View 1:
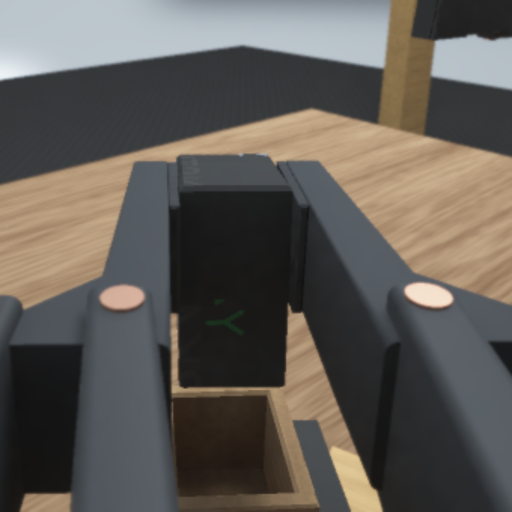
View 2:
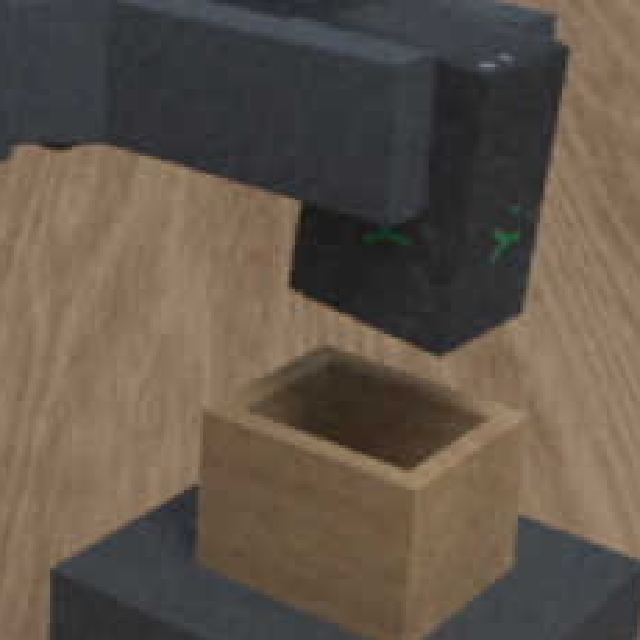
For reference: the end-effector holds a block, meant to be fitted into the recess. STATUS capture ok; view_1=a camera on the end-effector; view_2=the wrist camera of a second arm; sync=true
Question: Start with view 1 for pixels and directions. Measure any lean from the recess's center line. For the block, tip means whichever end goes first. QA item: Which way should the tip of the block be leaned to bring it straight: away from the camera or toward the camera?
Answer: The tip should be leaned 5.0° away from the camera.
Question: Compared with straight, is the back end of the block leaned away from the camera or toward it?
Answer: Away from the camera
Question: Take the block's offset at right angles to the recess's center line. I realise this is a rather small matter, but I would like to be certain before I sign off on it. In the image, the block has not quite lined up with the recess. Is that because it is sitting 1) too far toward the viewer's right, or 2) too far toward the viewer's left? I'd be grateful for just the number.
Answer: 2
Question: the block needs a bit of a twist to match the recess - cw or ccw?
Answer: ccw
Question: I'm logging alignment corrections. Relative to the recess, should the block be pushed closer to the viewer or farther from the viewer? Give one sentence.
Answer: It should be pushed closer to the viewer.
